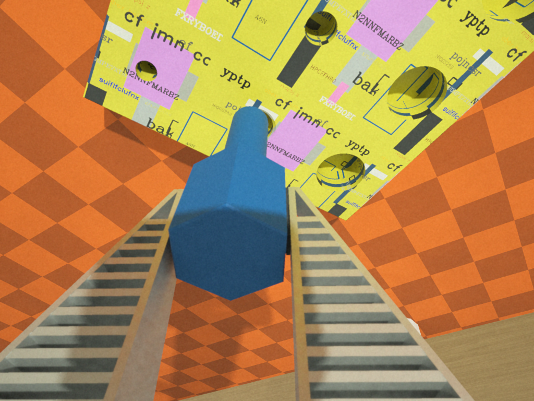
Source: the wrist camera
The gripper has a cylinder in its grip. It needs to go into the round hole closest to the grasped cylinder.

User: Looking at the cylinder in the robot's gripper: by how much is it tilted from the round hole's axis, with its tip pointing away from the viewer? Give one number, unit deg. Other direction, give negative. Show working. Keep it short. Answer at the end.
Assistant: If it were straight, the cylinder would be seen about 31° from end-on
It's seen about 23° from end-on
Its back end leans 31 - 23 = 8° toward the viewer, so its tip points away from the viewer
Final answer: 8
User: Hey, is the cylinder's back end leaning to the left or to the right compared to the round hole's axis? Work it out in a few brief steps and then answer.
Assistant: Tip at (250, 121)
50 mm back along its center line: (241, 178)
If it were straight, that would be at (243, 195)
The difference has a component of 3.8 px to the left
At about 2.84 px/mm, that's 3.8 / 2.84 = 1.3 mm
Its back end leans asin(1.3 / 50) = 1° that way, so its tip points to the right
Final answer: Left
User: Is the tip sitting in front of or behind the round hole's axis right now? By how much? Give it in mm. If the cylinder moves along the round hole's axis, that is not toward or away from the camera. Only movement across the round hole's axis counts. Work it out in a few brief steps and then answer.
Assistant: Tip at (250, 121), round hole at (253, 127)
Gap along the axis ≈ 11.3 mm
Pushed straight in, it lands at (251, 109)
Its miss has a component of 17.8 px toward the viewer
Scale that way ≈ 1.79 px/mm
Offset = 17.8 / 1.79 = 9.9 mm
Final answer: 9.9 mm in front
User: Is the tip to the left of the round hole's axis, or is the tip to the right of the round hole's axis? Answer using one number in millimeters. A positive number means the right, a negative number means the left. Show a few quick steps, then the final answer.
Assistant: Tip at (250, 121), round hole at (253, 127)
Gap along the axis ≈ 11.3 mm
Pushed straight in, it lands at (251, 109)
Its miss has a component of 3.9 px to the left
Scale that way ≈ 2.04 px/mm
Offset = 3.9 / 2.04 = 1.9 mm
Final answer: -1.9
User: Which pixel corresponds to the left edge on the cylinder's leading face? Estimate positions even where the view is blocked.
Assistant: (236, 120)
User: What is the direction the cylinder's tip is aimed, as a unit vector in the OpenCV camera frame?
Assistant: [0.02, -0.56, 0.83]
